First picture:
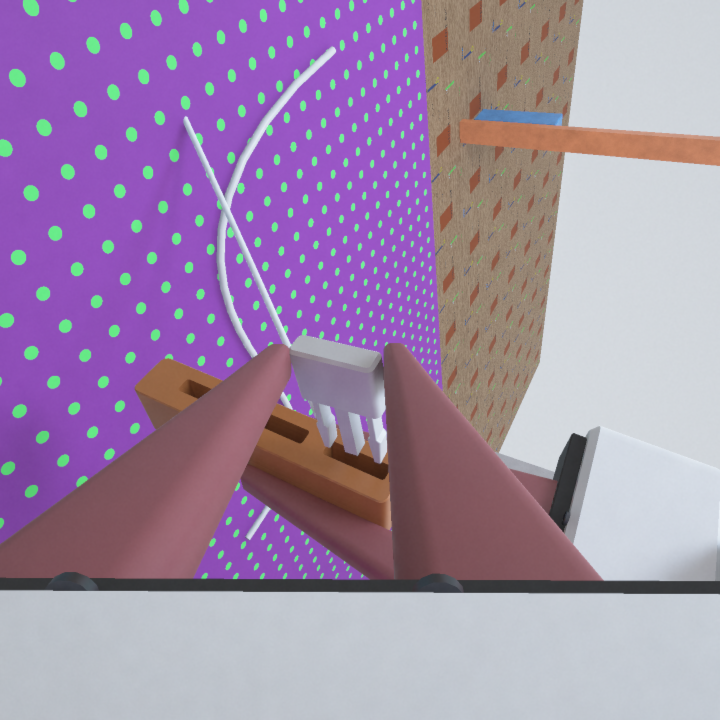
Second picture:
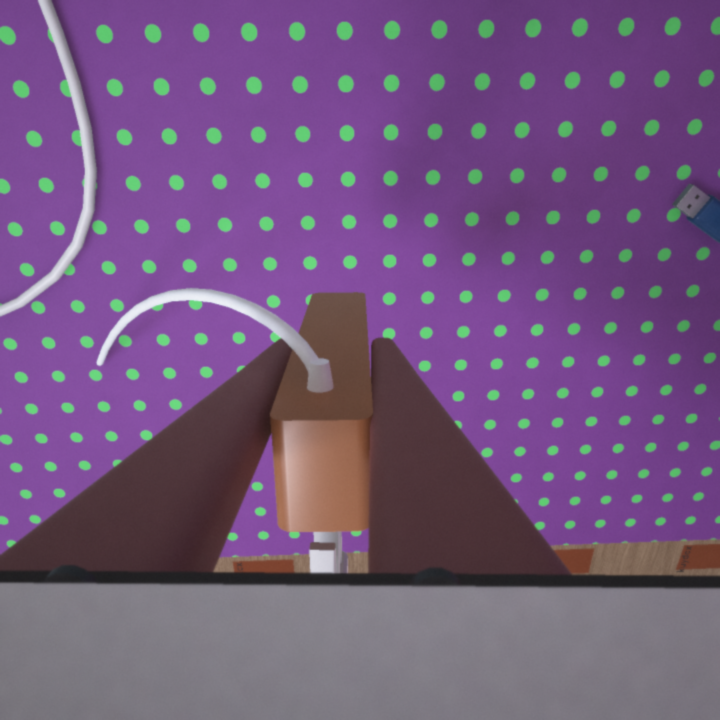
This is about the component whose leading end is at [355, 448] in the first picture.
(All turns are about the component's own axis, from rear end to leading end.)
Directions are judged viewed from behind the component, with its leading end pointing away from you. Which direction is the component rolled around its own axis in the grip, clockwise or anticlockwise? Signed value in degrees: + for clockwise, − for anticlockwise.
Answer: +25

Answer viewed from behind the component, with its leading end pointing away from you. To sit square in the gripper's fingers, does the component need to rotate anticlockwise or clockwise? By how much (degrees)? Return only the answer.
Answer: Anticlockwise, 25 degrees

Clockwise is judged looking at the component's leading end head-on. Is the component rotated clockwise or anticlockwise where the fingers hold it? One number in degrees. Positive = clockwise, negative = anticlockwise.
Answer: -25

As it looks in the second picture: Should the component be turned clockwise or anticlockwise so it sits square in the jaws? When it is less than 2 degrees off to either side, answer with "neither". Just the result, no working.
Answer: Clockwise

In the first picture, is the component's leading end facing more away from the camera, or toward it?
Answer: Away
